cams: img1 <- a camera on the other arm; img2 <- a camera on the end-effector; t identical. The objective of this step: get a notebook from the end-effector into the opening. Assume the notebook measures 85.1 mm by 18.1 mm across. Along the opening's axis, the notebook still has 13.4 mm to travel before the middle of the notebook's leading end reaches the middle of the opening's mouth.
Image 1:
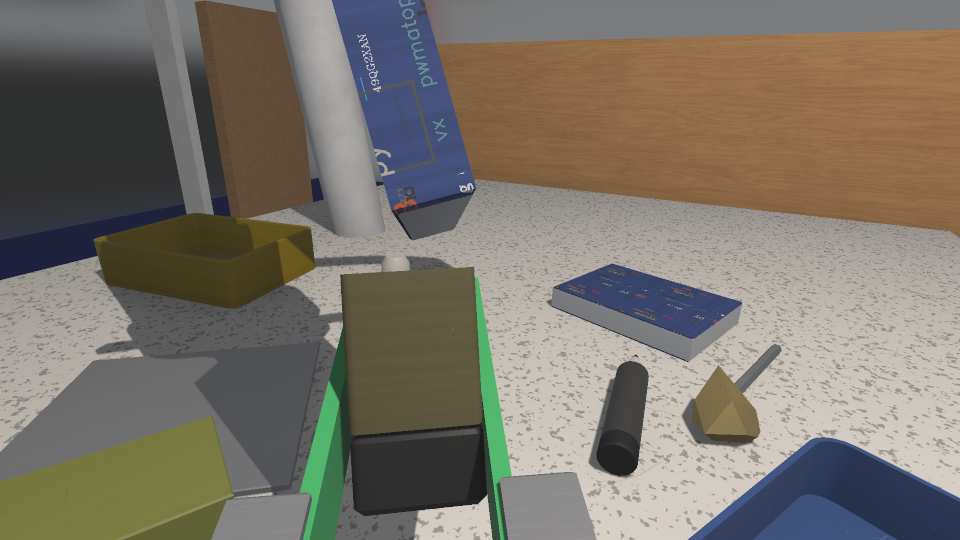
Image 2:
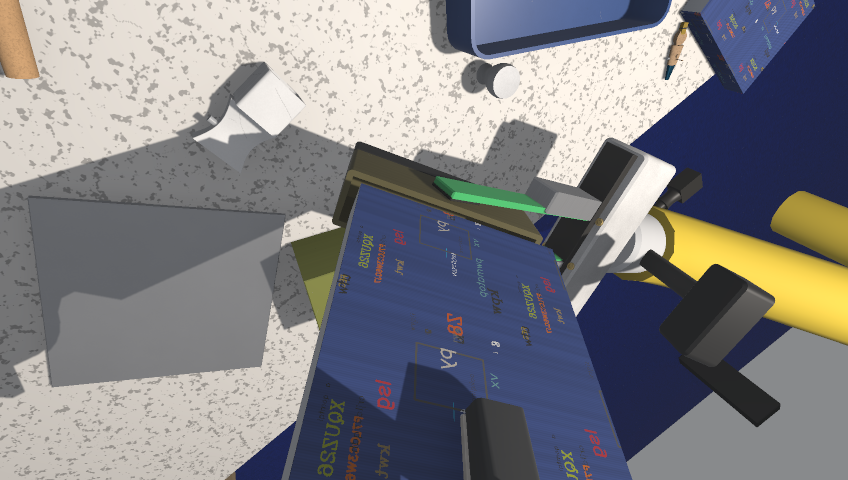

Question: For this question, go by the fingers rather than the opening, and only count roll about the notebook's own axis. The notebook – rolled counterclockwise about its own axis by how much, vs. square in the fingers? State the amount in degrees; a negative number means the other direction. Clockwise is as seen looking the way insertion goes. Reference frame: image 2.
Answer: 0
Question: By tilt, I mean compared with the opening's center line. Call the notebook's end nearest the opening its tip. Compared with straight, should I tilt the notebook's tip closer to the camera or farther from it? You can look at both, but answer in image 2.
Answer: Farther from the camera.
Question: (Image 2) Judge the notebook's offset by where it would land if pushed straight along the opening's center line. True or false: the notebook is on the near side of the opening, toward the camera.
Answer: True
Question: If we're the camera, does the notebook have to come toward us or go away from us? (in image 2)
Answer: away from us
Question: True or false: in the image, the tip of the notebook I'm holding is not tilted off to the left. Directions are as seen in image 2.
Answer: True
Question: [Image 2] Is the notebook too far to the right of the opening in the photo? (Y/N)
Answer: Y
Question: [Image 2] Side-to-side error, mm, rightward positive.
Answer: 4.9 mm
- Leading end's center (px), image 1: (434,224)
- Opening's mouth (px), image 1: (415,270)
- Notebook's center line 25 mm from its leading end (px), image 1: (410,141)
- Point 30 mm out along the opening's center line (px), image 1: (409,169)
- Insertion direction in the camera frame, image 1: [0.06, 1.00, 0.00]
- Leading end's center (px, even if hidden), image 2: (452,232)
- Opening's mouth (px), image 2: (440,230)
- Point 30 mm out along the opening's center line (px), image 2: (448,264)
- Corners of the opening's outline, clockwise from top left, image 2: (353,176), (536,239), (515,277), (338,220)
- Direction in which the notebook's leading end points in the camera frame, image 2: [0.01, -0.63, 0.78]
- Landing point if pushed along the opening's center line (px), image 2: (448,219)
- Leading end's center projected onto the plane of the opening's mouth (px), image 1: (436,269)
